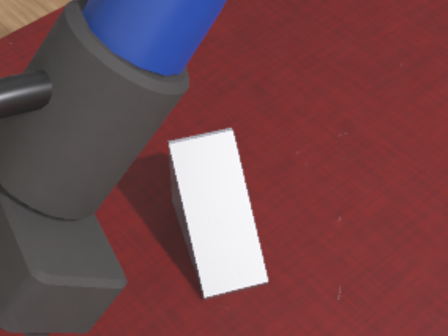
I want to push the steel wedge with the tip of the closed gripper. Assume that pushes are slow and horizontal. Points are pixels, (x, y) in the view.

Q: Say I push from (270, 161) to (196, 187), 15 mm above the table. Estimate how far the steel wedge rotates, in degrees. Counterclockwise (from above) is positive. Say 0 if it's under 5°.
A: 34

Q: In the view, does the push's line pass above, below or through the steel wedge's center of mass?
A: Above it

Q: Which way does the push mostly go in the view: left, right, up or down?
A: left
